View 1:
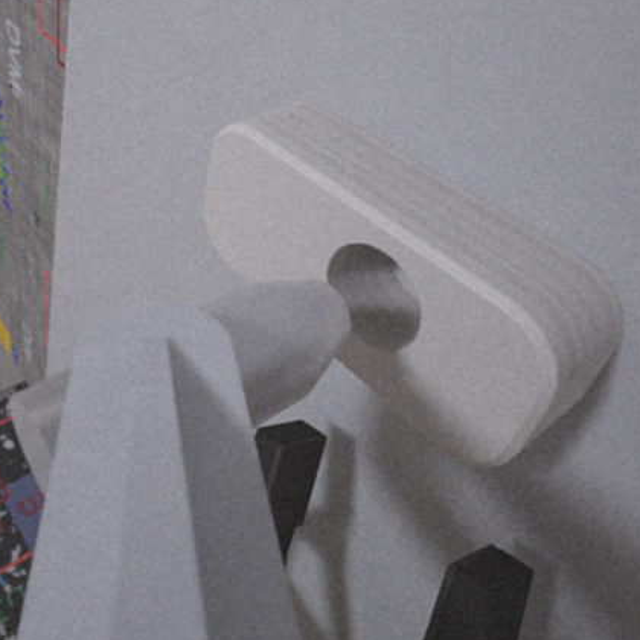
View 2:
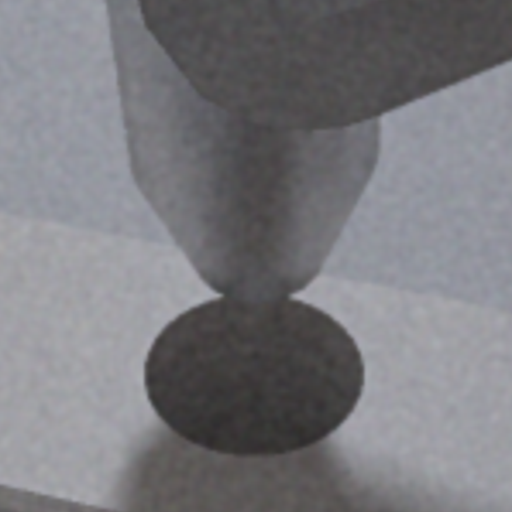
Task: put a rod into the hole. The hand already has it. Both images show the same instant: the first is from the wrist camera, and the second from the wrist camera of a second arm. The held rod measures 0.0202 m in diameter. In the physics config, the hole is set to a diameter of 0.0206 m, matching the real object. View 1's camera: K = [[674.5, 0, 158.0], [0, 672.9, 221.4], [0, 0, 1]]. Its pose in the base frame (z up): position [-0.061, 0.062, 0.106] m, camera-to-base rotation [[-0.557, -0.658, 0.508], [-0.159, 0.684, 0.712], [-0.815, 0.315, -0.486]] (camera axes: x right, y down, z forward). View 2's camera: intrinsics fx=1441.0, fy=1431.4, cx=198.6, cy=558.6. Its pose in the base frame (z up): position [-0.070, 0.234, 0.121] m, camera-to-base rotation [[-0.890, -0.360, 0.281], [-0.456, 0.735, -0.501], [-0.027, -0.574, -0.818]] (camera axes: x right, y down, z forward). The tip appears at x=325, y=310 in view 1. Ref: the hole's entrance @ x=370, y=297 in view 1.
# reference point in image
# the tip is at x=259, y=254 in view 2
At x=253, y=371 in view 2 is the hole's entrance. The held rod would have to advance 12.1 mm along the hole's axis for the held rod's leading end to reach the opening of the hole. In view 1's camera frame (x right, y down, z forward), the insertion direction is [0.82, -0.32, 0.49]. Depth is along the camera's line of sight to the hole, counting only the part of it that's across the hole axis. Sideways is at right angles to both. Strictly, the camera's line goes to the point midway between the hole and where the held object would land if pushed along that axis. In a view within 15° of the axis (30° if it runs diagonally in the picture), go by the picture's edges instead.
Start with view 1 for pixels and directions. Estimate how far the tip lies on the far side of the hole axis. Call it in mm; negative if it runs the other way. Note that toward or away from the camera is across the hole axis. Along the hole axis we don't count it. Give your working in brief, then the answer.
View 1: tip at x=325, y=310, hole at x=370, y=297
View 2: tip at x=259, y=254, hole at x=253, y=371
Let g be the gap along the axis, d the offset away from view 1's camera, and s the offset downward in view 1
s ≈ -1.7 mm
In view 1 it looks 7.5 mm out along the axis: 0.74 g + 0.67 d + 0.01 s = 7.5
In view 2 it looks 10.2 mm out along the axis: 0.68 g - 0.52 d - 0.53 s = 10.2
Solving: g = 12.1 mm, d = -2.1 mm
=> -2.1
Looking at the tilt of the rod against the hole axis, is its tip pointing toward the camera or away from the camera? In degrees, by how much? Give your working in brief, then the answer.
Tip at x=325, y=310
50 mm back along its center line: x=56, y=457
If it were straight, that would be at x=60, y=454
The difference has a component of 5.9 px away from the camera
At about 1.87 px/mm, that's 5.9 / 1.87 = 3.2 mm
Its rear end leans asin(3.2 / 50) = 4° that way, so its tip points toward the camera
=> toward, 4 degrees
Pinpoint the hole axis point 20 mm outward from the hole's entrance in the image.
x=289, y=342
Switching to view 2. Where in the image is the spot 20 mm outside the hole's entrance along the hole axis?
x=254, y=206
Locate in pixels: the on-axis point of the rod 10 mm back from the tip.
x=254, y=167
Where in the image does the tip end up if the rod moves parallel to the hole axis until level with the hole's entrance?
x=258, y=349
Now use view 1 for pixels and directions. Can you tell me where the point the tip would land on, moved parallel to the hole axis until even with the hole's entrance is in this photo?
x=373, y=284
